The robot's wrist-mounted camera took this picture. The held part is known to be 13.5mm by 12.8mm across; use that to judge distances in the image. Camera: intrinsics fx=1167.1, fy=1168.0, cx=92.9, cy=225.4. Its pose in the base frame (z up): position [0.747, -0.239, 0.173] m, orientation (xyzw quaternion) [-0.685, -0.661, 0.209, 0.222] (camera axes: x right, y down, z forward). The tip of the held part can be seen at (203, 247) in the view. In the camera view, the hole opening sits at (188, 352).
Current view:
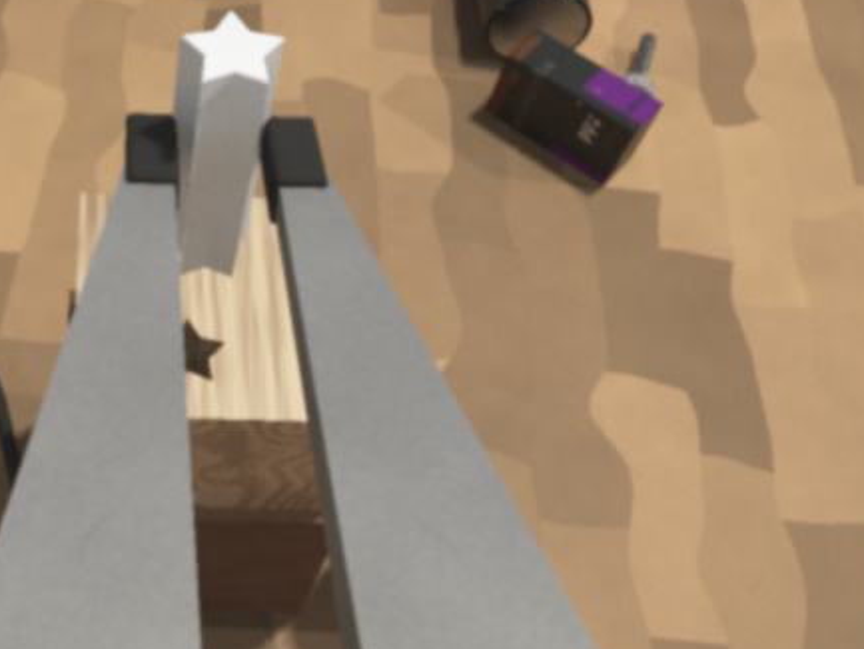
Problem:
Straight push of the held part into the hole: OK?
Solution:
Yes. It's lined up and straight, so push it straight in.
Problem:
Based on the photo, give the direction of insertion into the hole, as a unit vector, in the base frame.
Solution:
[0.00, 0.00, -1.00]
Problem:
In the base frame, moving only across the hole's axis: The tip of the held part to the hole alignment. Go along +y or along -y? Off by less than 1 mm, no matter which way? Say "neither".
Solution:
neither
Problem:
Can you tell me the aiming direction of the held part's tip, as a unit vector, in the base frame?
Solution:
[0.00, 0.00, -1.00]
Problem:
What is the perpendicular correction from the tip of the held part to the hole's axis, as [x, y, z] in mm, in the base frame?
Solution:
[0.1, 0.0, 0.0]
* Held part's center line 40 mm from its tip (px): (229, 74)
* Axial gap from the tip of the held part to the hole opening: 33.6 mm
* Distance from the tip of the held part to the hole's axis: 0.1 mm
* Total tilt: 0 degrees
